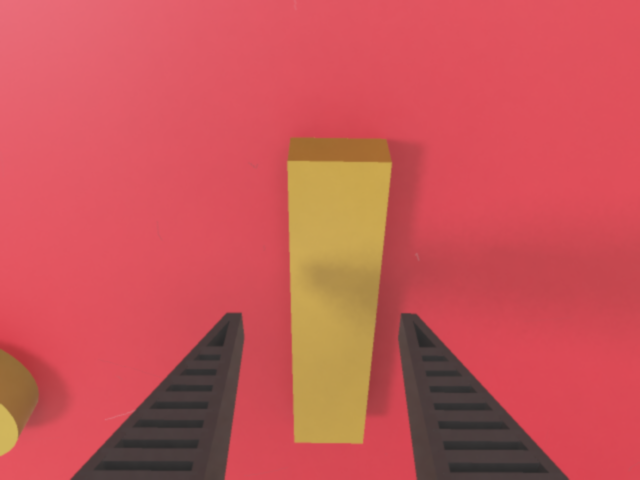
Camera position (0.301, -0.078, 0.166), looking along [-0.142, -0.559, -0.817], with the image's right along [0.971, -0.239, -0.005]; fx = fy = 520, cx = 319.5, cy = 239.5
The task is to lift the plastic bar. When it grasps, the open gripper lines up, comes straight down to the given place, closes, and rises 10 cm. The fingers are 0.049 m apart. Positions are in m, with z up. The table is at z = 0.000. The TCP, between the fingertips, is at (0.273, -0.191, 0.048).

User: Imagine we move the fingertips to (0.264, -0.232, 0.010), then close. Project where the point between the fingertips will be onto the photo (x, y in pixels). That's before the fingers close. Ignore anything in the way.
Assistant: (322, 333)

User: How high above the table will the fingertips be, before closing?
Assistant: 0.010 m

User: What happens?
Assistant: It's held firmly, and lifts cleanly.

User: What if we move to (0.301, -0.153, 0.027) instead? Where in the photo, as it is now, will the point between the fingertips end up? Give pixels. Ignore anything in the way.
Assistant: (380, 168)

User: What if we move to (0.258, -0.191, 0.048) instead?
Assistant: (273, 333)

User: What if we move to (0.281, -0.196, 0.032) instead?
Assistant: (348, 298)

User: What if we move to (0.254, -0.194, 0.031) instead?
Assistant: (268, 306)

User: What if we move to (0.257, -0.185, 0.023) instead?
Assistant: (273, 271)

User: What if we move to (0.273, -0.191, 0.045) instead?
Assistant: (321, 318)

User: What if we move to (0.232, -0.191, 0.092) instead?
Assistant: (162, 473)
